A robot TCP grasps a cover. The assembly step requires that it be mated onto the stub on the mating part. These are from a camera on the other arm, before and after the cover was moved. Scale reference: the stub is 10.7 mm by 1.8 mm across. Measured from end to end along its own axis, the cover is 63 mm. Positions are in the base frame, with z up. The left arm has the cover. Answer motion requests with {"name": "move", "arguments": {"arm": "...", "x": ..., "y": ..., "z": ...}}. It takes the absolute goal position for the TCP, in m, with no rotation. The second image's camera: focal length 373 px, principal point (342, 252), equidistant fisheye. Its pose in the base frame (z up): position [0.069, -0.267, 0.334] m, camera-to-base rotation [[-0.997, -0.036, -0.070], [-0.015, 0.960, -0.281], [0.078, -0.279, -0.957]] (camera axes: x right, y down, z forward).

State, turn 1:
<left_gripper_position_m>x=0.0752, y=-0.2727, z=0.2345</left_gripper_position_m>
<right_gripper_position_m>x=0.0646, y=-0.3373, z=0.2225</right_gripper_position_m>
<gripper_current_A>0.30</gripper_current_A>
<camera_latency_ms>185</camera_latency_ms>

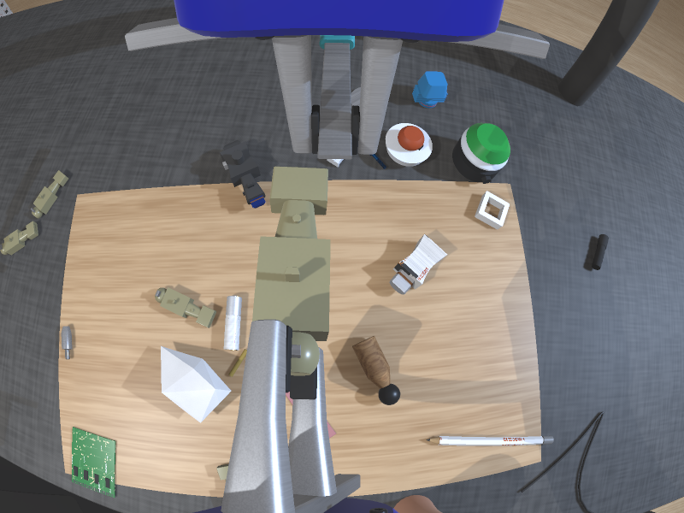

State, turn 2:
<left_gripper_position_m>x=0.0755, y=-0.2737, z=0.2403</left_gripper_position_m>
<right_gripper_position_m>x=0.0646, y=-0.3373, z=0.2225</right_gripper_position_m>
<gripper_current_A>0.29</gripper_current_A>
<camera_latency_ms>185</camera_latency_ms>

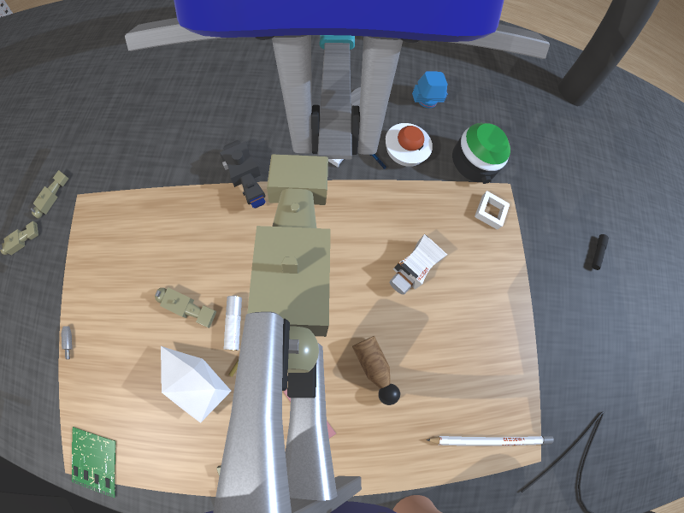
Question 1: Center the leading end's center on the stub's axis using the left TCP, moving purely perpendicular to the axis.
{"name": "move", "arguments": {"arm": "left", "x": 0.0646, "y": -0.2742, "z": 0.2432}}

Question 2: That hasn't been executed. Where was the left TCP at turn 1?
x=0.0752, y=-0.2727, z=0.2345

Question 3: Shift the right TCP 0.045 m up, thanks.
{"name": "move", "arguments": {"arm": "right", "x": 0.0646, "y": -0.3373, "z": 0.2675}}
